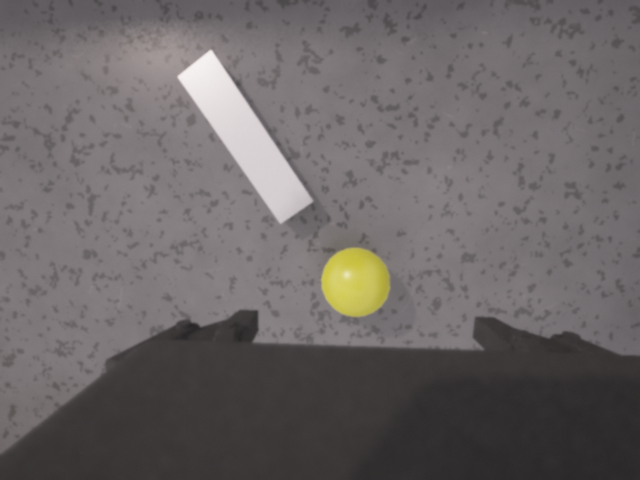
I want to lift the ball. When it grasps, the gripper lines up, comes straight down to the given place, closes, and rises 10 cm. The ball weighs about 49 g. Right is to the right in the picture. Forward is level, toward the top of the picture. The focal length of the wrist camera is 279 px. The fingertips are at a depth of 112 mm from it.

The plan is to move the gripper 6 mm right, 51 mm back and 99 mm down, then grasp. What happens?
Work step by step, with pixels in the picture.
Open fingertips: [299, 327] and [410, 330]
Their height above the table: 39 mm
Way in: clear.
Between the pads: nothing. They close 6 mm to the side of it.
Answer: The fingers miss it, and close on air.

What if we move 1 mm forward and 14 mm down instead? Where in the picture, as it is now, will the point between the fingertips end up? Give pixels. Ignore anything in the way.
[361, 307]

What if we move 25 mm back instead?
[364, 381]

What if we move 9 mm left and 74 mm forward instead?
[343, 131]

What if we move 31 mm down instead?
[357, 296]

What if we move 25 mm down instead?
[358, 301]

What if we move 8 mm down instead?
[362, 316]

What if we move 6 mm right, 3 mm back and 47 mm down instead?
[364, 291]
